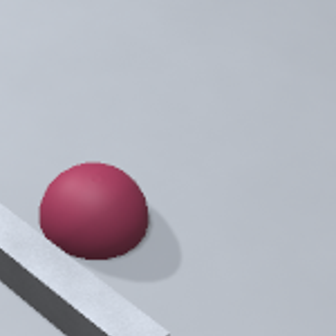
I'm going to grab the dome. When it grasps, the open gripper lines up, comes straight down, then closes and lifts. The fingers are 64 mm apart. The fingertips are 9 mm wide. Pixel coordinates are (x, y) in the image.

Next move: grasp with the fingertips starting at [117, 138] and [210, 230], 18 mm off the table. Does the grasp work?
No.
